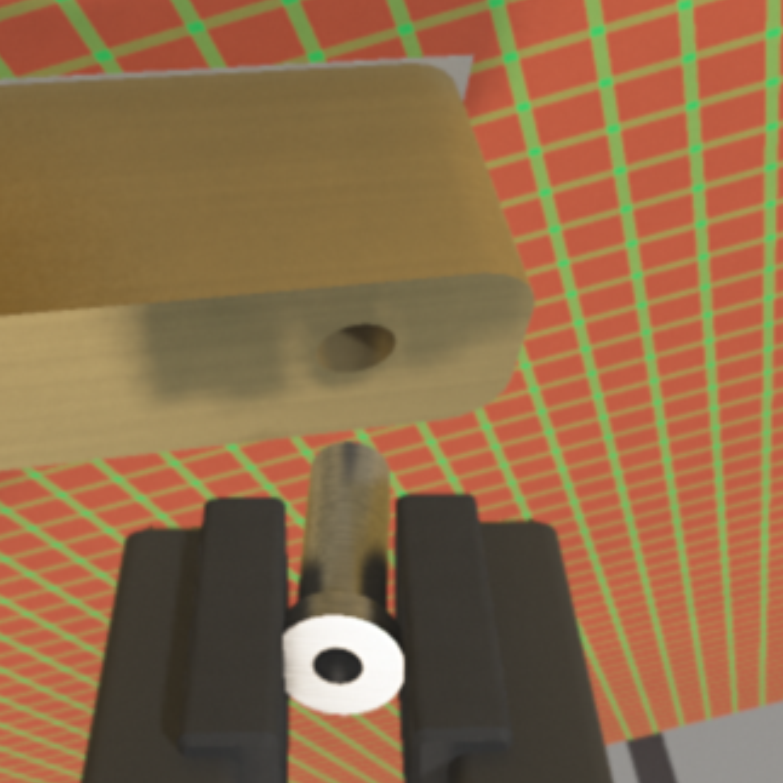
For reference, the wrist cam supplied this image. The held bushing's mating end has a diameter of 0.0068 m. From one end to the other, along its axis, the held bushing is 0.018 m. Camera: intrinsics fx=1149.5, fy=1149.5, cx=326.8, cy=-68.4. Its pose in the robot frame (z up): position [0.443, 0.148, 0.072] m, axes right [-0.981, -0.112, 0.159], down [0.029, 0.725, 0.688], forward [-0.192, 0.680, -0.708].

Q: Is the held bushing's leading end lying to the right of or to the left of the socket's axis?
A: left
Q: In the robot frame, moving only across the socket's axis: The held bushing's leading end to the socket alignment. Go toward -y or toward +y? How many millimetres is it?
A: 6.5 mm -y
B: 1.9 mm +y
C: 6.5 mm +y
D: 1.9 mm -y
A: A
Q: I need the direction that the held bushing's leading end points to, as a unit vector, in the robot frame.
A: [-0.26, 0.40, -0.88]
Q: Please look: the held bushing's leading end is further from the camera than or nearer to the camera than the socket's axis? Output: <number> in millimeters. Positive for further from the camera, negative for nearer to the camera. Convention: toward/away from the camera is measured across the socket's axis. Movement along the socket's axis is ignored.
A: 6.1
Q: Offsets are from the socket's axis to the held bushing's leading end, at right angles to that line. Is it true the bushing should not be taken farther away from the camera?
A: Yes
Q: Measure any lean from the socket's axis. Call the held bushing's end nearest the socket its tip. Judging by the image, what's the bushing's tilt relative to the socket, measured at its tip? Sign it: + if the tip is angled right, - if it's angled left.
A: 11°
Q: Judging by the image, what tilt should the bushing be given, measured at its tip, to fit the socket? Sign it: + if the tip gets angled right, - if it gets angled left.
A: -11°
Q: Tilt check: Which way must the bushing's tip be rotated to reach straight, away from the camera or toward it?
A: The tip must be rotated 20° toward the camera.
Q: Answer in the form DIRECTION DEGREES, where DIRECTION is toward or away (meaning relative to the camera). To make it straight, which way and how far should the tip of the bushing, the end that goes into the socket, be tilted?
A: toward 20
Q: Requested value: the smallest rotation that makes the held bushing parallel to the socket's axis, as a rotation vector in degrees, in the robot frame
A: [-17, -15, -2]
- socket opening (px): (356, 348)
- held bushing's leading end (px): (350, 473)
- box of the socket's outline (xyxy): [316, 324, 395, 372]
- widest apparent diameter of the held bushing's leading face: 80 px
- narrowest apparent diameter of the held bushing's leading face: 63 px
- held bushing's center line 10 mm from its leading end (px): (343, 574)
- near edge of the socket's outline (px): (351, 325)
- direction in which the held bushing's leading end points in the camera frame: [0.07, -0.33, 0.94]
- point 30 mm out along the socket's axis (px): (442, 746)
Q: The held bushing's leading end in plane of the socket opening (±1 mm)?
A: no
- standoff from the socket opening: 7.6 mm
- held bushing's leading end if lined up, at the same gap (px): (373, 430)
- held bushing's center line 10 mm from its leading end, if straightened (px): (374, 597)
